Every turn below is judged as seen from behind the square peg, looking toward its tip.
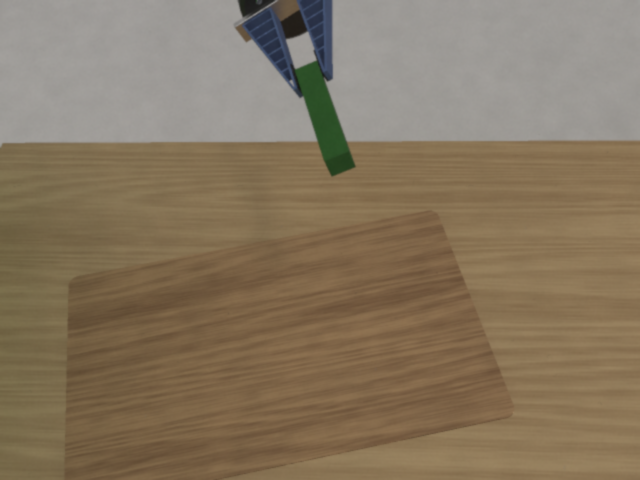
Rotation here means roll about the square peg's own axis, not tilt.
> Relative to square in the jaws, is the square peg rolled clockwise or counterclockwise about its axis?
Counterclockwise
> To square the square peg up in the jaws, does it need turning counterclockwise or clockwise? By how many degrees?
Clockwise, 10 deg
